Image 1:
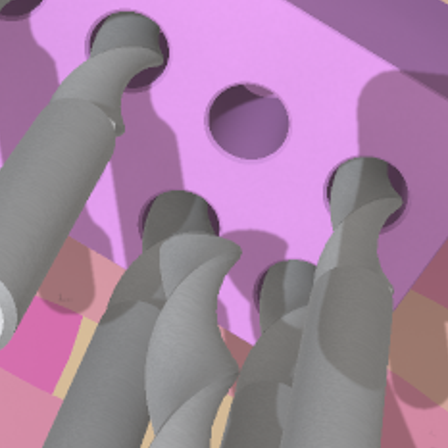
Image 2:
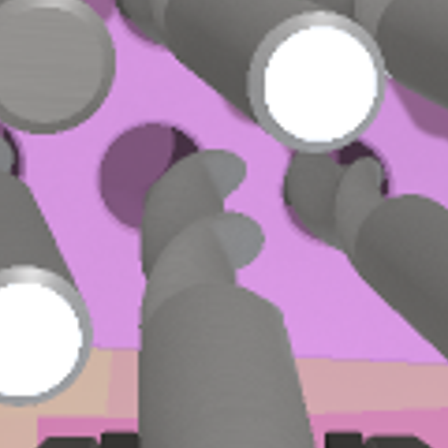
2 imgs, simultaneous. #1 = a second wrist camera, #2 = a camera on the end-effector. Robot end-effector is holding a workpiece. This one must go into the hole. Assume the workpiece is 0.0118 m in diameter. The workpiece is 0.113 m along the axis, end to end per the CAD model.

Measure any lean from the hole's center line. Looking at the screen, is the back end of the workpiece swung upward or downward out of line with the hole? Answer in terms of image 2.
downward
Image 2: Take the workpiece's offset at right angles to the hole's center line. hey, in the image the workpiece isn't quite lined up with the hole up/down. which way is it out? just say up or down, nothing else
up
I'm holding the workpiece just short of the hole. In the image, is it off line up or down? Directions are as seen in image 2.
up
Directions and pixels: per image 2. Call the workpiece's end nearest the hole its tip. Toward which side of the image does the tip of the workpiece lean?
Right
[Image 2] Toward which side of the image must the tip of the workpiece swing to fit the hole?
Left
